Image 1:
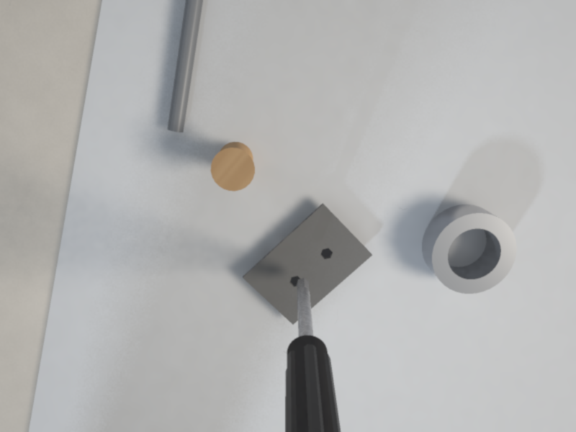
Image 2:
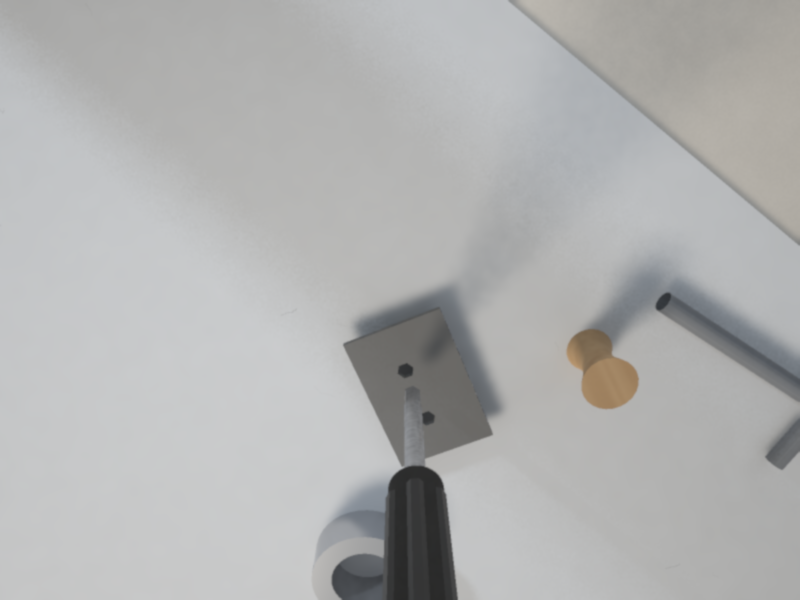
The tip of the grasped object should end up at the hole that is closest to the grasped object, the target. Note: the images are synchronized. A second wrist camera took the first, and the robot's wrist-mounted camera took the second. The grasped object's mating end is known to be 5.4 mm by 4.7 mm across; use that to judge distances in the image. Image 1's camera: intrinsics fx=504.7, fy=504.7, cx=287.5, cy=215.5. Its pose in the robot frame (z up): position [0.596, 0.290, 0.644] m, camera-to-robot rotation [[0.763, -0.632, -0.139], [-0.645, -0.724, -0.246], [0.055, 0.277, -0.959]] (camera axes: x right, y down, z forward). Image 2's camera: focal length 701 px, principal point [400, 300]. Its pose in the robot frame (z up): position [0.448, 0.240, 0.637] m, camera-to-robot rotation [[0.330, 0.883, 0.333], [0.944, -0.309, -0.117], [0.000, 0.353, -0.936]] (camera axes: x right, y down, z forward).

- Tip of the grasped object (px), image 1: [302, 282]
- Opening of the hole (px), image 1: [295, 281]
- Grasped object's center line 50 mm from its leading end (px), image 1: [306, 343]
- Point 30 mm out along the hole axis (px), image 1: [300, 310]
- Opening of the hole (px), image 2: [405, 370]
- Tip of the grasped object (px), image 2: [412, 392]
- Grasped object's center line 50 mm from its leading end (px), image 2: [415, 476]
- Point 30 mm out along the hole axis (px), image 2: [406, 416]
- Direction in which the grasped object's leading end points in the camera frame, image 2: [0.00, -0.30, 0.95]
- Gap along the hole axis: 9.1 mm
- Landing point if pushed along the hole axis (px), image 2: [411, 379]
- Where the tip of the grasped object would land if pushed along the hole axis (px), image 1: [300, 275]
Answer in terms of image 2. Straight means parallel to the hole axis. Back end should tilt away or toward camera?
away
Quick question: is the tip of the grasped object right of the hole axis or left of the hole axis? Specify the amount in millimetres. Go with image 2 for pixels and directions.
Right, 2.0 mm
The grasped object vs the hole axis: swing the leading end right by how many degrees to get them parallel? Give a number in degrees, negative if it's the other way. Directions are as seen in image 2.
0
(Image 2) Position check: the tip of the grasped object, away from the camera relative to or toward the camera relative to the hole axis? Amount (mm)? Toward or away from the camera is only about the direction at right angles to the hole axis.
Away, 3.5 mm
